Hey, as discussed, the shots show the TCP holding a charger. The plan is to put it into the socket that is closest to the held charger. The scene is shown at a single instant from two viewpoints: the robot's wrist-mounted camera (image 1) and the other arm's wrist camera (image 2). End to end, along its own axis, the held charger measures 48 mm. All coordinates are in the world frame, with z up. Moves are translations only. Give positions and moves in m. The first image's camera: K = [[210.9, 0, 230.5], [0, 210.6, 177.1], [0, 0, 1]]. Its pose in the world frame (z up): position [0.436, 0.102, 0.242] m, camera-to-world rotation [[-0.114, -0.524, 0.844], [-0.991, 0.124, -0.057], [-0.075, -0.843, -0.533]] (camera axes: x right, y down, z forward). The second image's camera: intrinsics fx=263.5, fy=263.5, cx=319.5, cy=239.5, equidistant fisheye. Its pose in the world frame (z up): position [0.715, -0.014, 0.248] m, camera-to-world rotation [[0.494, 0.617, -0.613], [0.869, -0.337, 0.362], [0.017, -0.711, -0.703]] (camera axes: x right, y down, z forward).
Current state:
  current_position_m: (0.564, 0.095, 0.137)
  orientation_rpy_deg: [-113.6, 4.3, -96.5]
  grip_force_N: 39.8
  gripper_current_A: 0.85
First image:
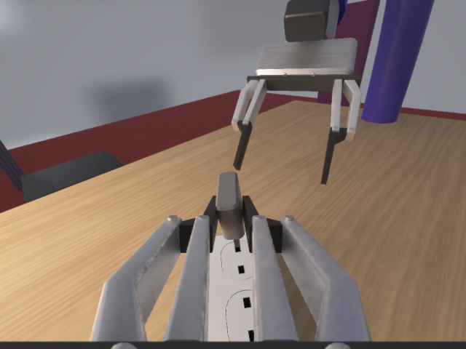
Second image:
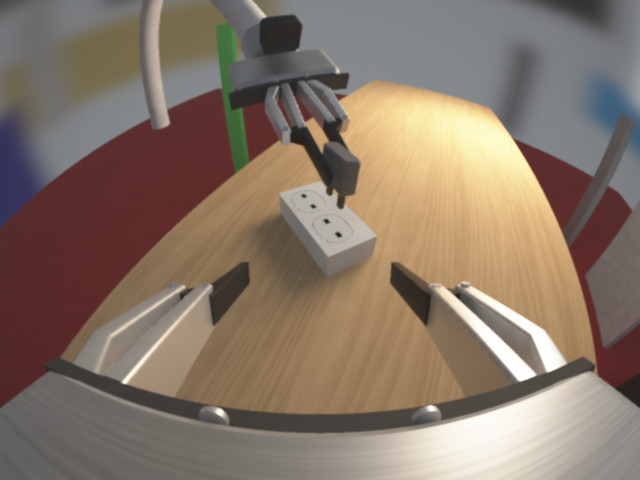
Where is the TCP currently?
(0.564, 0.095, 0.137)
